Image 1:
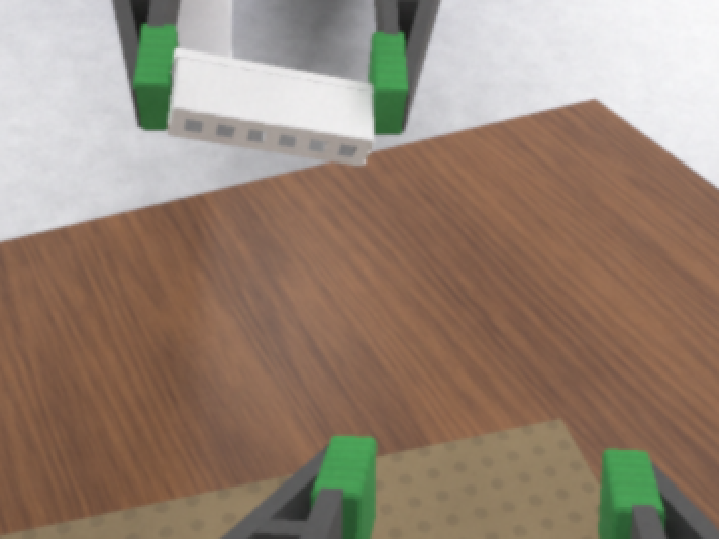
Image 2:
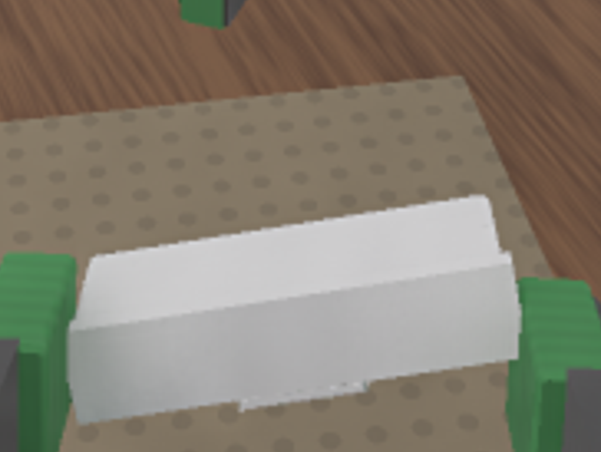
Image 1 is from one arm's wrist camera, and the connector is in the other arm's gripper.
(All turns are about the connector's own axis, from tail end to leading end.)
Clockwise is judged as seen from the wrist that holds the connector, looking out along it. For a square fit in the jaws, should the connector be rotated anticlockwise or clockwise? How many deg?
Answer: Clockwise, 13°

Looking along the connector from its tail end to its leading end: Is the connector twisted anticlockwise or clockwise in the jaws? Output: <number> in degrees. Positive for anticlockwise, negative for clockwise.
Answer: +13

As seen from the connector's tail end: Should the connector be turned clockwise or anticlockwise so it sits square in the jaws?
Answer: Clockwise
